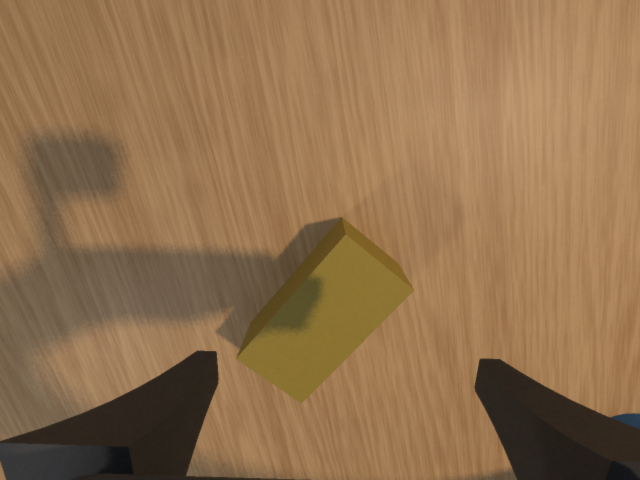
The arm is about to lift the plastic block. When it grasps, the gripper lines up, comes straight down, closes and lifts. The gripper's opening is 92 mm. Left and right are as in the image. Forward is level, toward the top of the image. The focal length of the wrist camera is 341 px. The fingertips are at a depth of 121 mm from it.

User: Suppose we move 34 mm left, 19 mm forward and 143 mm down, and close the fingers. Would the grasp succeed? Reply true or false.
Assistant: false

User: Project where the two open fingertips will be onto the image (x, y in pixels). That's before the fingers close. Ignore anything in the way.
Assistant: (227, 220) and (351, 224)
